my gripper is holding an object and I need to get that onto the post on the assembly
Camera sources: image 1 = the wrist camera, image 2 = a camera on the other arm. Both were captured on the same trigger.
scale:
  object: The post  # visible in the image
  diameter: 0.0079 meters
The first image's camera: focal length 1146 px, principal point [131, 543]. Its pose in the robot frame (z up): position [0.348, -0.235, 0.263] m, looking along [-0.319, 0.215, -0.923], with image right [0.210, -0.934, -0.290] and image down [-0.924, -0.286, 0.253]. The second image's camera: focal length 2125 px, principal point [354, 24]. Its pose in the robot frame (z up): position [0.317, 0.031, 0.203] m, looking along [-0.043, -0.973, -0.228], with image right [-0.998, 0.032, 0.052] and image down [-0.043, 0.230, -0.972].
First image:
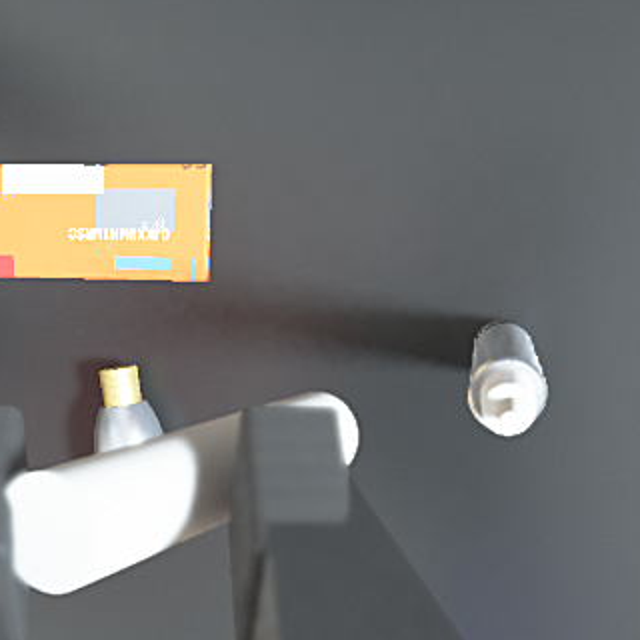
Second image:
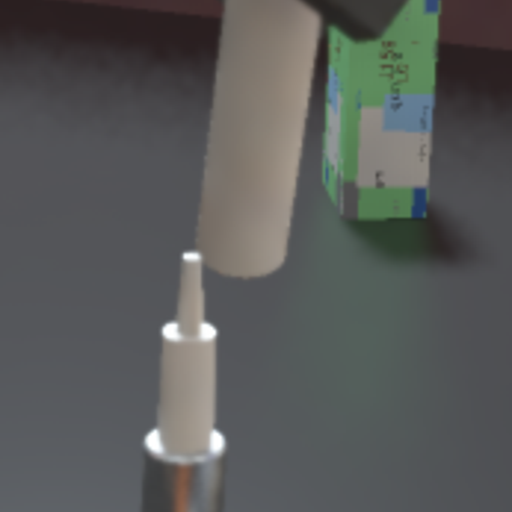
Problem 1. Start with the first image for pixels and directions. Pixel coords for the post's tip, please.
[509, 421]
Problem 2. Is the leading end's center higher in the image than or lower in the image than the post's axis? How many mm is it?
Lower, 1.4 mm
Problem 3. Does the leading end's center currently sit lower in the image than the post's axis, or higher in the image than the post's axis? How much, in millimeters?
Lower, 1.4 mm
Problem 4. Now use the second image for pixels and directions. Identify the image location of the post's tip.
[192, 256]
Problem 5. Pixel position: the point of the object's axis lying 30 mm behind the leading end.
[267, 48]
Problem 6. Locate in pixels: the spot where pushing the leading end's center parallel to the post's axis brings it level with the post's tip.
[237, 320]
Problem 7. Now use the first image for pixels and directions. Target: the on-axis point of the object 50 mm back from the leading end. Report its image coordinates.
[96, 515]
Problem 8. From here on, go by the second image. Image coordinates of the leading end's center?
[239, 252]
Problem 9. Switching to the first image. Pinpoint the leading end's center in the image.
[317, 434]
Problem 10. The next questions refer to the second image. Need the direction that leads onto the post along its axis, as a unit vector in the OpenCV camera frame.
[-0.05, 0.97, 0.23]
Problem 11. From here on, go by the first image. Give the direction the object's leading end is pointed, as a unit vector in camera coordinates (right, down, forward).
[0.56, -0.23, 0.80]
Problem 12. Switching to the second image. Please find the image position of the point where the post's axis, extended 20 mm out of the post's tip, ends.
[197, 116]
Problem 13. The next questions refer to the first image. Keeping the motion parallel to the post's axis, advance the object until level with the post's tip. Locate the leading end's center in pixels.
[327, 423]
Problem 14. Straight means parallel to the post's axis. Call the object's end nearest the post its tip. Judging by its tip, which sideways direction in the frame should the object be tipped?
Left
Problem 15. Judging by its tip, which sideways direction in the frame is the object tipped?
Right
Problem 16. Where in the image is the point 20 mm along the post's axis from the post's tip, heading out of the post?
[512, 448]
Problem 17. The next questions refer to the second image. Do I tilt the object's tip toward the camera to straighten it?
Yes.
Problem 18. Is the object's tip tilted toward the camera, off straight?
No.
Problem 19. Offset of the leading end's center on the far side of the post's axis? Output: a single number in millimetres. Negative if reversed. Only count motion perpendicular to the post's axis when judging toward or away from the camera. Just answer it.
-23.3
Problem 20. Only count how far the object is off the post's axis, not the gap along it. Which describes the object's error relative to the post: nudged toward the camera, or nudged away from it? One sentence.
It's nudged toward the camera.
